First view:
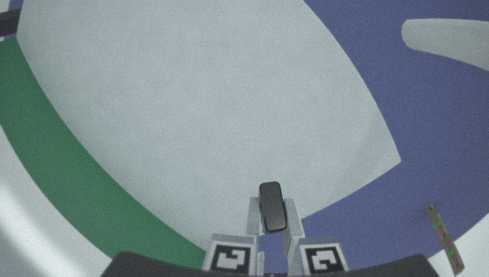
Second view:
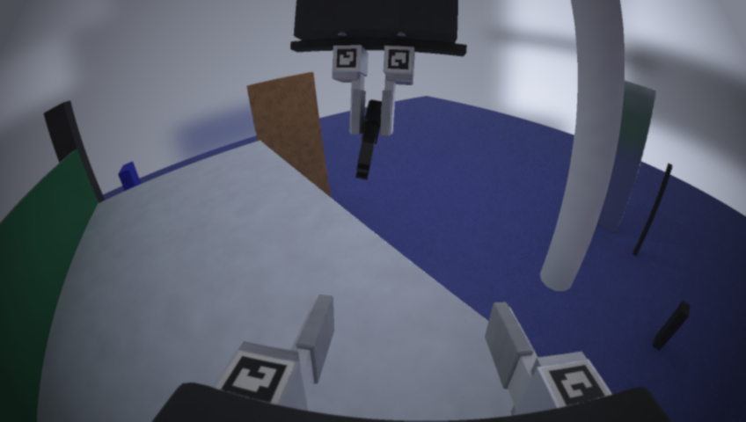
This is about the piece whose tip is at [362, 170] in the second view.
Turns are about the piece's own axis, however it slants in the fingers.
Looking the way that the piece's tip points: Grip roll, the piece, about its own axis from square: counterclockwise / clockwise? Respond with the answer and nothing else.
counterclockwise
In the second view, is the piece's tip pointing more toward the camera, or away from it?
toward
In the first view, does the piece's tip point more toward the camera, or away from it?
away
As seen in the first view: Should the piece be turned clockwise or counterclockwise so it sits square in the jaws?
clockwise
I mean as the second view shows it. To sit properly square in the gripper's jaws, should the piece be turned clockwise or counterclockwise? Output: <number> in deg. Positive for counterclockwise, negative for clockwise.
11.1
